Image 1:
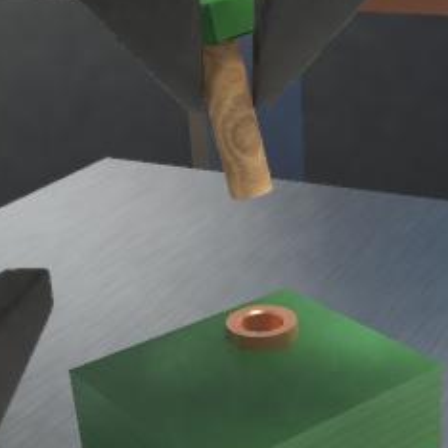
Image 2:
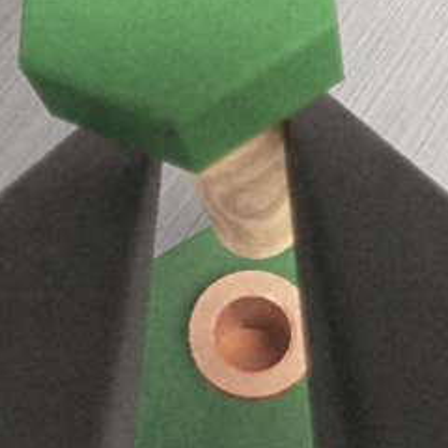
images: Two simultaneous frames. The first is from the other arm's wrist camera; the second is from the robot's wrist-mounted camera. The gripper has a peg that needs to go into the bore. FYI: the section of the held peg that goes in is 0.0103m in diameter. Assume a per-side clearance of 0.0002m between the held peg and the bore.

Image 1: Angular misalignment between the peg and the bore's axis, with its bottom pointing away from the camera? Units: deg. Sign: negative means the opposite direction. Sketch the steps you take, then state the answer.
If it were straight, the peg would be seen about 71° from end-on
It's seen about 74° from end-on
Its tail end leans 74 - 71 = 3° away from the camera, so its bottom points towards the camera
So: -3
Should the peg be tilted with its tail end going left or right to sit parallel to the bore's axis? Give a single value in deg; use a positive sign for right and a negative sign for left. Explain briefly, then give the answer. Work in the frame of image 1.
Bottom at (251, 191)
30 mm back along its center line: (220, 67)
If it were straight, that would be at (243, 65)
The difference has a component of 22.7 px left
At about 4.45 px/mm, that's 22.7 / 4.45 = 5.1 mm
Its tail end leans asin(5.1 / 30) = 10° that way, so its bottom points right
So: +10
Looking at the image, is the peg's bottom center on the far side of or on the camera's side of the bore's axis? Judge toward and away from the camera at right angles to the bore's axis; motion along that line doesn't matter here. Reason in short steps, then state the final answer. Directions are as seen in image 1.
Image 1: bottom at (251, 191), bore at (261, 320)
Image 2: bottom at (258, 215), bore at (252, 332)
Let g be the gap along the axis, d the offset away from image 1's camera, and s the offset to the right in image 1
s ≈ -0.5 mm
In image 1 it looks 30.7 mm out along the axis: 0.89 g + 0.45 d = 30.7
In image 2 it looks 12.8 mm out along the axis: 0.24 g + 0.97 d + 0.06 s = 12.8
Solving: g = 31.8 mm, d = 5.4 mm
So: far side
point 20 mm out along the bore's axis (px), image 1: (257, 245)
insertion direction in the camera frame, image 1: [0.03, 0.90, 0.44]
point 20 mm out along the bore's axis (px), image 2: (257, 291)
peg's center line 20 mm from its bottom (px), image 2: (228, 130)
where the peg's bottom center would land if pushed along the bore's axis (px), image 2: (251, 294)
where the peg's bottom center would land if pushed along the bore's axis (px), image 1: (259, 311)
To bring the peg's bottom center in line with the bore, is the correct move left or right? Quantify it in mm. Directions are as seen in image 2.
0.7 mm right
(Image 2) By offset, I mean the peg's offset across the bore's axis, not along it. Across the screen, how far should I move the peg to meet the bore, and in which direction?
0.7 mm to the right
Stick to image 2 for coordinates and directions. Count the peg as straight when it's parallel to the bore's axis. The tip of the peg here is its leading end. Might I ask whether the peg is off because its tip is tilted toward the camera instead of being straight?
Yes
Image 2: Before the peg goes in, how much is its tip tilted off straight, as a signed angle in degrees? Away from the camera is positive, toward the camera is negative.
-2°
